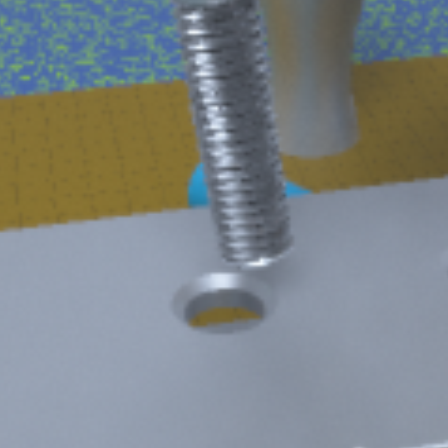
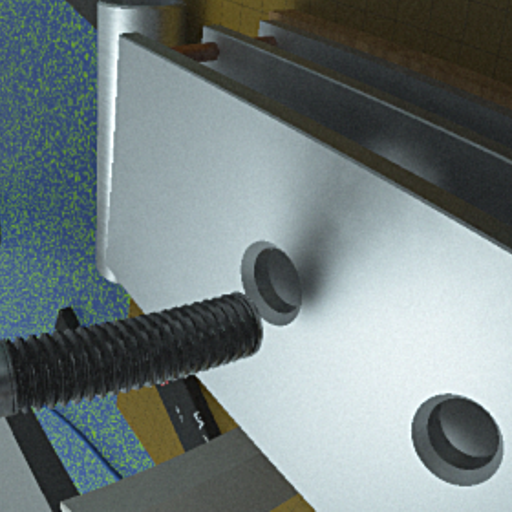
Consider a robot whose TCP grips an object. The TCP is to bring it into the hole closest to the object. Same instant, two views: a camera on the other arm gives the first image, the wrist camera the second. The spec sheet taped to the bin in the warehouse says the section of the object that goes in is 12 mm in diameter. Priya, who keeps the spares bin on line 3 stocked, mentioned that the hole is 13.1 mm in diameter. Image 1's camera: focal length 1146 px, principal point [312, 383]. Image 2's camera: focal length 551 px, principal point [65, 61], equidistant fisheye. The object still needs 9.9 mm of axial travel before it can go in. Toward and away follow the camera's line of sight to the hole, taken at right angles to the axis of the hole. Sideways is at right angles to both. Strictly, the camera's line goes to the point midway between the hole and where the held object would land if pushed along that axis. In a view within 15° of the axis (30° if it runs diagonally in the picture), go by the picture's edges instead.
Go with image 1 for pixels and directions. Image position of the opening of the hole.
[224, 302]
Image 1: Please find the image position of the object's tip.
[255, 248]
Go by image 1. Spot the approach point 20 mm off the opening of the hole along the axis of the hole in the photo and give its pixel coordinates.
[218, 190]
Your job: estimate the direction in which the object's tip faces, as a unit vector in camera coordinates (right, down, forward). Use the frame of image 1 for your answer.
[0.11, 0.78, 0.61]
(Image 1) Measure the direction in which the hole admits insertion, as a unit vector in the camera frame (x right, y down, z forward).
[0.00, 0.78, 0.63]
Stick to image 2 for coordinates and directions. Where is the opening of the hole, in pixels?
[269, 284]
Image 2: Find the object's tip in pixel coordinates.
[244, 324]
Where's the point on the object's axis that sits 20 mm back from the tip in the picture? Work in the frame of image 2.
[135, 353]
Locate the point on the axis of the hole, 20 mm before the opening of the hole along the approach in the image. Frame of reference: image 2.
[178, 321]
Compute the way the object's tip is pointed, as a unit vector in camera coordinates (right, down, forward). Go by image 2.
[0.95, -0.03, 0.30]
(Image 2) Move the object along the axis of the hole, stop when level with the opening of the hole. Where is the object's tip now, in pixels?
[286, 304]
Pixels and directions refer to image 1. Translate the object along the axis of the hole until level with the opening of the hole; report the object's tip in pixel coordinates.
[257, 301]
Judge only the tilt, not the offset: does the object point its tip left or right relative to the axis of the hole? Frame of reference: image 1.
Right
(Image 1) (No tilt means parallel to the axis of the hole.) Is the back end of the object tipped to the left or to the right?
left
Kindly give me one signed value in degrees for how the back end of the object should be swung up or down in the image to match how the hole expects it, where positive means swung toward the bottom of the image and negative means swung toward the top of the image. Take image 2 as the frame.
+6°
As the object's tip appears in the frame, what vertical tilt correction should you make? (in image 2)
Tip tilted up
